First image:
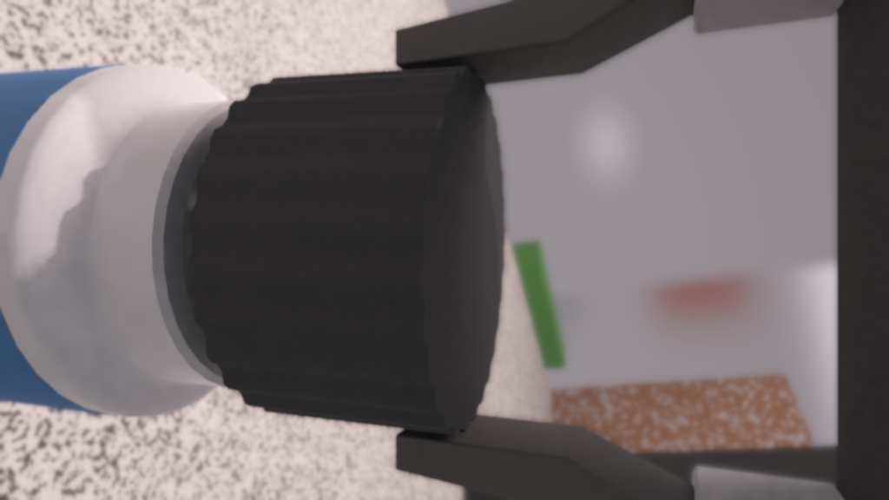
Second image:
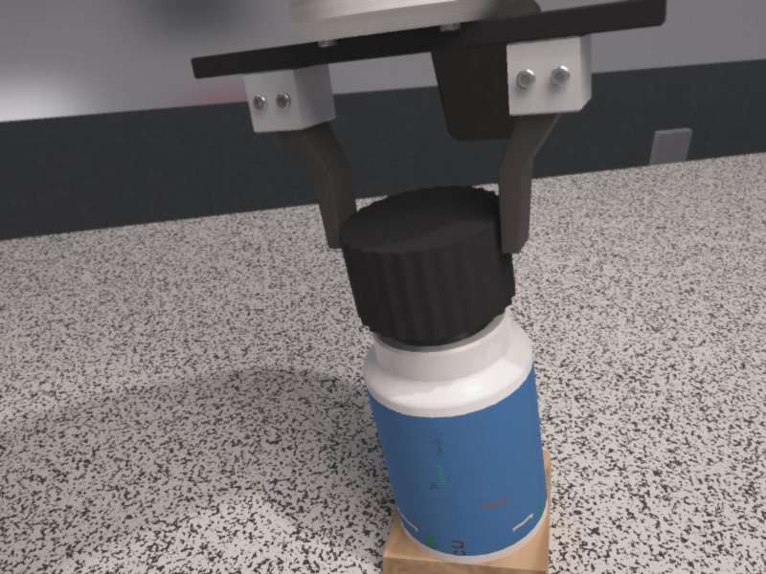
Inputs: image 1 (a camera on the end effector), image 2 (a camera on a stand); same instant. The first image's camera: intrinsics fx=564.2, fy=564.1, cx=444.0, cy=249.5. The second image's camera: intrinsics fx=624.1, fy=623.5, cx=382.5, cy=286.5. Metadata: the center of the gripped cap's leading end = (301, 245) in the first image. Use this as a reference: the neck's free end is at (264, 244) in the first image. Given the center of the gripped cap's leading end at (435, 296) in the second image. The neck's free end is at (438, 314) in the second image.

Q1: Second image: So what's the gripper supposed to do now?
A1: It's lined up and straight, so push it straight on.
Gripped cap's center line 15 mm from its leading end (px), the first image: (391, 248)
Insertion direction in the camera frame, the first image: [-0.96, -0.03, 0.27]
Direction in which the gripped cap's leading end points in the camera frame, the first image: [-0.96, -0.03, 0.27]
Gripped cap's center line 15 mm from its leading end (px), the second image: (427, 254)
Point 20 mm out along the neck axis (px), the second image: (428, 259)
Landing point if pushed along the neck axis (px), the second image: (438, 314)
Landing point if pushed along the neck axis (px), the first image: (264, 244)
